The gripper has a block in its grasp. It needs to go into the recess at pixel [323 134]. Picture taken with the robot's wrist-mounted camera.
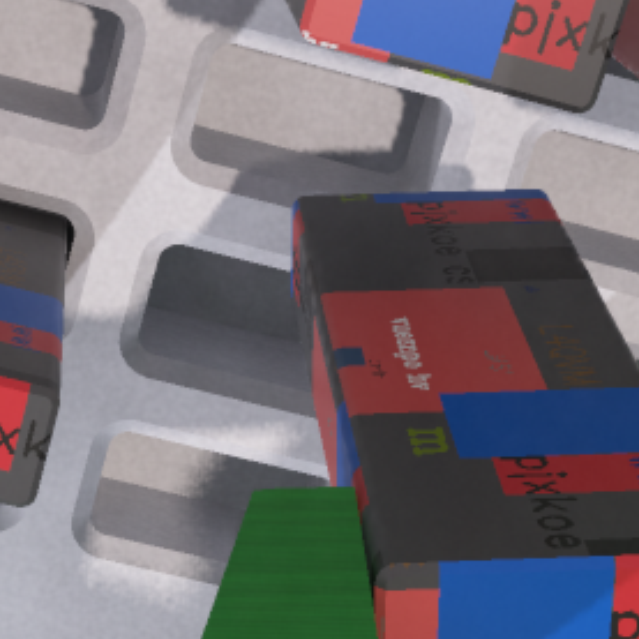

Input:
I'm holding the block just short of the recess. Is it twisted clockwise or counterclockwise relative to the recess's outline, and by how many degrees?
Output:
Counterclockwise, 16 degrees.
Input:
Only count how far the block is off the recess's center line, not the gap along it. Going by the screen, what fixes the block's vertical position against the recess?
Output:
Bring it higher
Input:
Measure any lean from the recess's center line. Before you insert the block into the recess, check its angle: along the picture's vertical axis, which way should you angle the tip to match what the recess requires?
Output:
Down
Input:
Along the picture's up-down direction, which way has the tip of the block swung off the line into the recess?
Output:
Upward
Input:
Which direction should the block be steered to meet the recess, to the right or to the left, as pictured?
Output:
It should be steered to the left.
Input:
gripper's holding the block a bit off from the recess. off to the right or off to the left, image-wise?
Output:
to the right
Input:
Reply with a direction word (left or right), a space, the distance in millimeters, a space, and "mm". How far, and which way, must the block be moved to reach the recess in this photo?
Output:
left 7 mm
